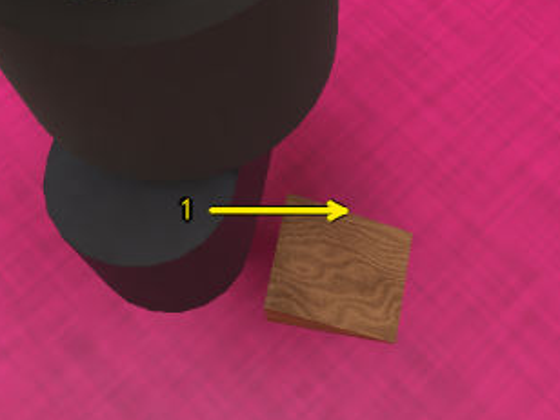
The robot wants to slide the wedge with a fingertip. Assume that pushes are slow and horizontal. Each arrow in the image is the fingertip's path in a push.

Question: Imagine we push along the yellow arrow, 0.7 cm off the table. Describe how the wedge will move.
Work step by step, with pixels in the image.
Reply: The push goes from (211, 210) to (344, 210).
In the image, it goes mostly right.
The center of mass is at (324, 268).
The push's line passes above the center of mass.
Pushing right, above the center of mass, turns it clockwise.
Answer: It slides, and turns clockwise by about 40° (seen from above).
